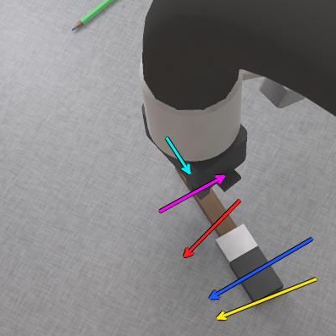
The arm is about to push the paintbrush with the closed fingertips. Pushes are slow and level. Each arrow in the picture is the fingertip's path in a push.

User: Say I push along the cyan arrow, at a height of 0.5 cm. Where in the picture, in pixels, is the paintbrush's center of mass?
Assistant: [228, 232]

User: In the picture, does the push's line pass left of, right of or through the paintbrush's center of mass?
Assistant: Through it

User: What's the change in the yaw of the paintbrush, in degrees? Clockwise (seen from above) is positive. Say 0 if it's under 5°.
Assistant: 0
